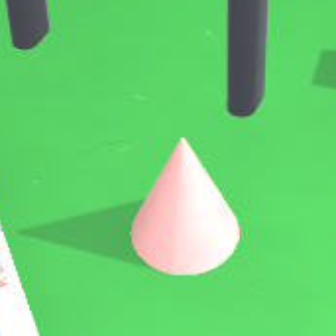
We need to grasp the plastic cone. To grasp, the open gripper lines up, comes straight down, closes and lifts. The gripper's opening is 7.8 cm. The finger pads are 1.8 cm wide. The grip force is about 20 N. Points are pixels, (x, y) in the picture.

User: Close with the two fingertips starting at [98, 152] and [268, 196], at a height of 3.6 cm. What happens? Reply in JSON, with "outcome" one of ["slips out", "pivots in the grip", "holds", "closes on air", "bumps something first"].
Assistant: {"outcome": "holds"}
